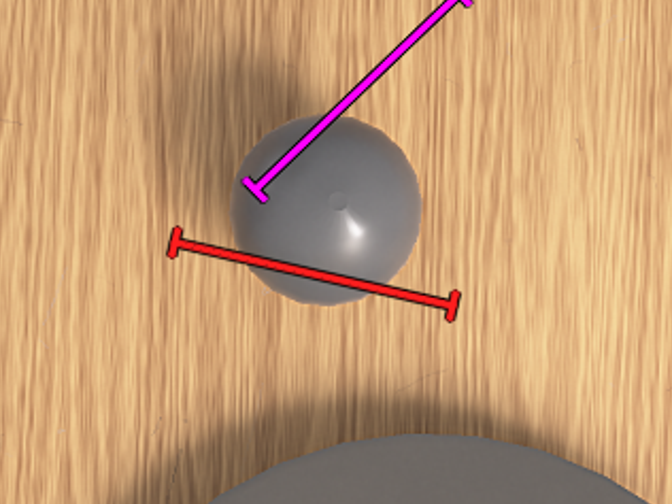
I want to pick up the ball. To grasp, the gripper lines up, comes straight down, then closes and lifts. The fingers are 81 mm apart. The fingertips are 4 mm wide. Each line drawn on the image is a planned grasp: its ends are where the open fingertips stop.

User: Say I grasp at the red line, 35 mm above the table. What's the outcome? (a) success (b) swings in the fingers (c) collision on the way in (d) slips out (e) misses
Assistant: d
